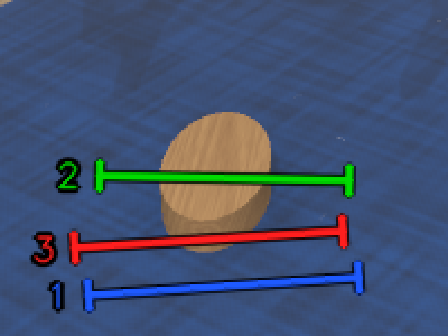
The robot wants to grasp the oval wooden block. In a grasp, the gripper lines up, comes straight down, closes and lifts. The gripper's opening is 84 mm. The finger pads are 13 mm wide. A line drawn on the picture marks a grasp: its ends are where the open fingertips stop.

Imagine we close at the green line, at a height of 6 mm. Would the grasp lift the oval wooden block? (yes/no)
yes
